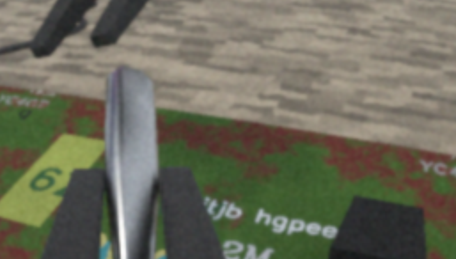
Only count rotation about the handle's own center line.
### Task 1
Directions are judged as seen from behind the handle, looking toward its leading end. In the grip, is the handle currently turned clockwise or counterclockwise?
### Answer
Clockwise

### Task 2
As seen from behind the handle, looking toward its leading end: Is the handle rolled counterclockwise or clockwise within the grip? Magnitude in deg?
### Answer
Clockwise, 23.1°

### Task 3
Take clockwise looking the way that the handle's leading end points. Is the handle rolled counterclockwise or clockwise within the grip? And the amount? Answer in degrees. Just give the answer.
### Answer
Clockwise, 23.1°
